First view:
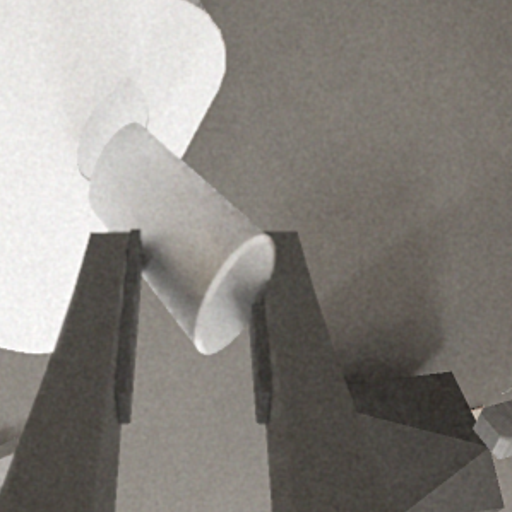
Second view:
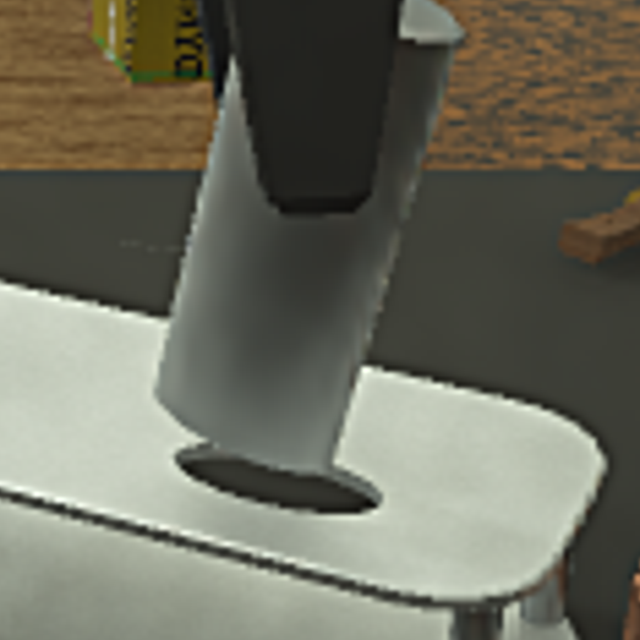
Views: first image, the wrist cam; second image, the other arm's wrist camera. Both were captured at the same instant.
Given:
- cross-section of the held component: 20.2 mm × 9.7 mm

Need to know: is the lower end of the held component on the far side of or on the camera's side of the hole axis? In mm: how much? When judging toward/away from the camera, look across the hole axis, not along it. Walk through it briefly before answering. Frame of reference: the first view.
The first view: tip at (116, 168), hole at (112, 136)
The second view: tip at (241, 429), hole at (277, 477)
Let g be the gap along the axis, d the offset away from the first view's camera, and s the offset to the right in the first view
s ≈ -0.6 mm
In the first view it looks 6.2 mm out along the axis: 0.46 g + 0.89 d = 6.2
In the second view it looks 4.5 mm out along the axis: 0.89 g - 0.14 d - 0.44 s = 4.5
Solving: g = 5.4 mm, d = 4.2 mm
=> far side, 4.2 mm
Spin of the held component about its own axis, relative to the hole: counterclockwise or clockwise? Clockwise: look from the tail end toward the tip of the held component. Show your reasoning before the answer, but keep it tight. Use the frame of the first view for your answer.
Across its tip, its midline runs from (98, 208) to (135, 125)
Matched to the hole, that would run from (100, 209) to (133, 125)
So it's rolled about 2° clockwise
=> clockwise
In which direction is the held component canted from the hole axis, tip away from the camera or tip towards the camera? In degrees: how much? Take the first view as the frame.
away, 4°
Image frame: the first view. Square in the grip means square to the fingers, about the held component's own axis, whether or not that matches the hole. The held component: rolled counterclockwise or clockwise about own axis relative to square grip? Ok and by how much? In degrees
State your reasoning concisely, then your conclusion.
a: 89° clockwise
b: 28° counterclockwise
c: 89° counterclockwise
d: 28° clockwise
Across its tip, its midline runs from (98, 208) to (135, 125)
Square in the fingers, that would run from (118, 209) to (114, 123)
So it's rolled about 28° clockwise
=> d
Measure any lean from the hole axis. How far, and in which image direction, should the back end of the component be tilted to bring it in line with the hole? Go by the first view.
14° to the left
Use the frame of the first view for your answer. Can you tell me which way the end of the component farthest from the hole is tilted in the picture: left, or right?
Right
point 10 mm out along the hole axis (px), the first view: (118, 160)
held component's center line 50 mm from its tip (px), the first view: (230, 291)
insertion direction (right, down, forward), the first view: [-0.19, -0.58, 0.79]
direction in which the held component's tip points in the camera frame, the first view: [-0.41, -0.45, 0.79]
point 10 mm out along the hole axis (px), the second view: (286, 390)
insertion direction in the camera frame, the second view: [-0.07, 0.93, 0.37]
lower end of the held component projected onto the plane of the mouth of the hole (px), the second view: (237, 476)
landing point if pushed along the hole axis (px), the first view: (113, 154)
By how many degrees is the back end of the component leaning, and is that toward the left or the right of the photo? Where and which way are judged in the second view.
8°, toward the right.
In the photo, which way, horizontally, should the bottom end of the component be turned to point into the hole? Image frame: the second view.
Right
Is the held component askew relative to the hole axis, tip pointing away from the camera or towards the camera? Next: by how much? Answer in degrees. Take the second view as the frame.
away, 13°
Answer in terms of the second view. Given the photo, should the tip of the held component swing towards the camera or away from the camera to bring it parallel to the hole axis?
towards
